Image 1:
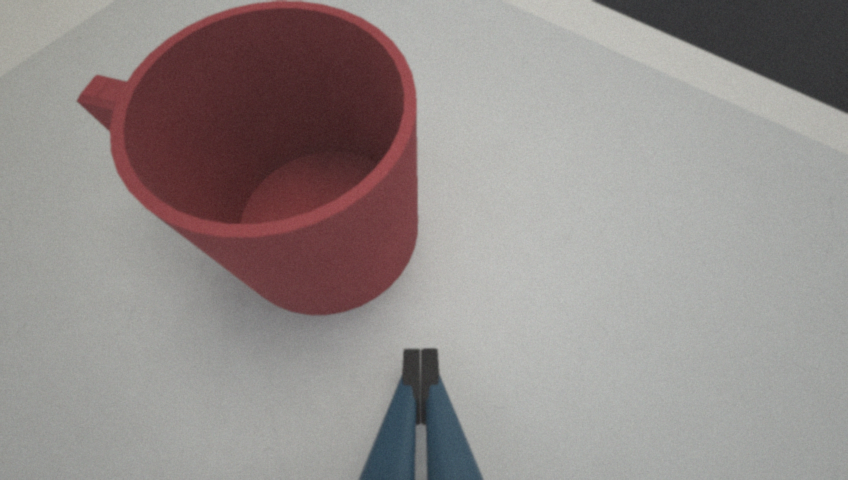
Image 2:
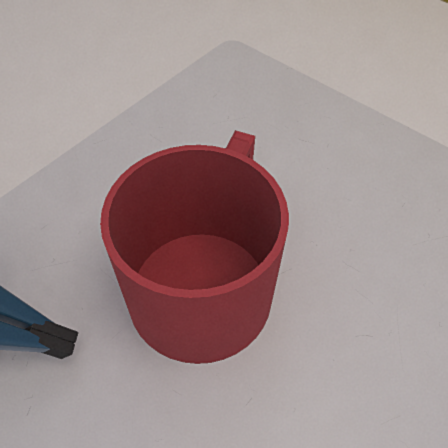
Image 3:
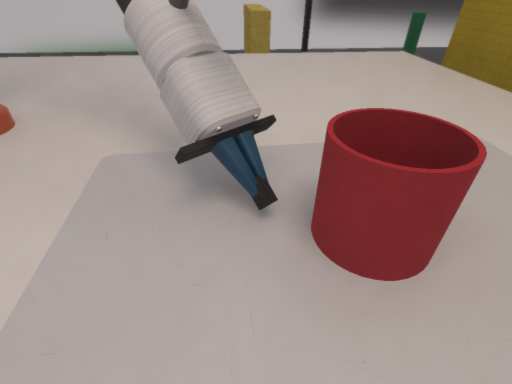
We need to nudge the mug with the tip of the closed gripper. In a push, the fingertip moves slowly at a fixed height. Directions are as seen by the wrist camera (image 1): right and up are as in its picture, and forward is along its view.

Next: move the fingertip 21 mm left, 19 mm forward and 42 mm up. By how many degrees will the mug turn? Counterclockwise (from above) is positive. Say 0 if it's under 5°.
9

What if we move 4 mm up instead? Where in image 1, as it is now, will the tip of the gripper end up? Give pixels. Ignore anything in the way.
(420, 348)

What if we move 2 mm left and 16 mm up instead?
(416, 318)
